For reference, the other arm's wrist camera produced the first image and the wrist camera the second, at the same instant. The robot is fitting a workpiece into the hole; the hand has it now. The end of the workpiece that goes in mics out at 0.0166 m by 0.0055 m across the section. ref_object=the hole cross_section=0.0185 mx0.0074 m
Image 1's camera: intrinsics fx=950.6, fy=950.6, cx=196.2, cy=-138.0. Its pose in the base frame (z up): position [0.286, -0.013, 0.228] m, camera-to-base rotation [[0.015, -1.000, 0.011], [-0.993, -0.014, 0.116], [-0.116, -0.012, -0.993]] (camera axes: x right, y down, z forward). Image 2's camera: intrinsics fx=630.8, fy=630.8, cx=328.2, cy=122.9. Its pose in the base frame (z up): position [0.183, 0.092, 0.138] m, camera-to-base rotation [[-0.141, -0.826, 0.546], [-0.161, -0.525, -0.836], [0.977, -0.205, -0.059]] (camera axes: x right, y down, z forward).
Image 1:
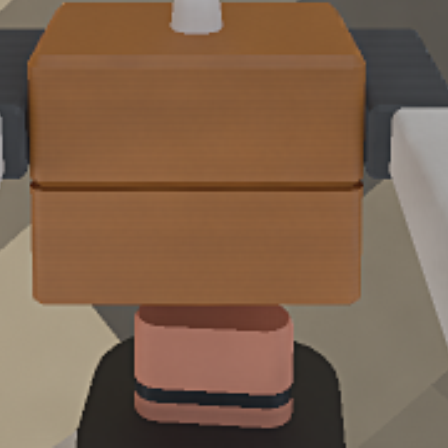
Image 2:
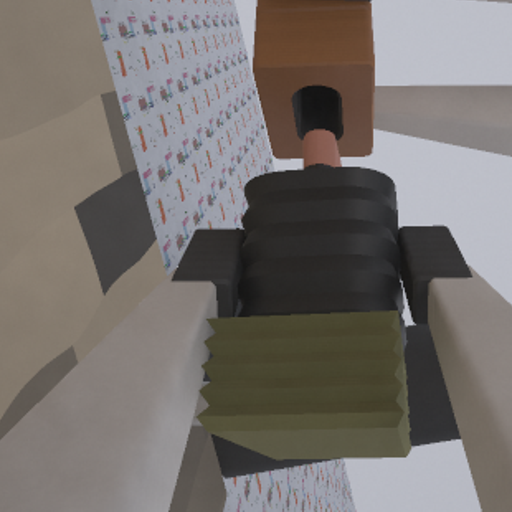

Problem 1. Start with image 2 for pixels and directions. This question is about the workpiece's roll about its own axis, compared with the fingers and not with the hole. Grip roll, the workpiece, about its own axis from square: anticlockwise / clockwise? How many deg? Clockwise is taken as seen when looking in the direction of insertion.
anticlockwise, 8°

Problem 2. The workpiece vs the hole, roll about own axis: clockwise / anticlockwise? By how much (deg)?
anticlockwise, 5°

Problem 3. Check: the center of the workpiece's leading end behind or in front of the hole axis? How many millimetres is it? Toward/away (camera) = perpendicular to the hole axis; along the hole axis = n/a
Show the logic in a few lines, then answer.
Image 2: leading end at (323, 152), hole at (318, 117)
Image 1: leading end at (213, 313), hole at (196, 251)
Let g be the gap along the axis, d the offset away from image 2's camera, and s the offset to the right in image 2
s ≈ 0.9 mm
In image 2 it looks 6.3 mm out along the axis: 0.84 g + 0.54 d = 6.3
In image 1 it looks 1.7 mm across the axis (right is positive): 1.0 d + 0.05 s = 1.7
Solving: g = 6.4 mm, d = 1.7 mm
=> behind, 1.7 mm

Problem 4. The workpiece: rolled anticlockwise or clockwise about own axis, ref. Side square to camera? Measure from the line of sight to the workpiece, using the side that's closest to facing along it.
anticlockwise
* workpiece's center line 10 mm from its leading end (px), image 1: (213, 402)
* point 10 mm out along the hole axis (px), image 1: (196, 341)
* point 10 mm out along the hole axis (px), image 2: (318, 165)
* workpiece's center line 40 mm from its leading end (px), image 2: (324, 394)
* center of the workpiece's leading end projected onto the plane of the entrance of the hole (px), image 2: (323, 122)
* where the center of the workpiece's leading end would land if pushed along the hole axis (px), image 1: (213, 255)
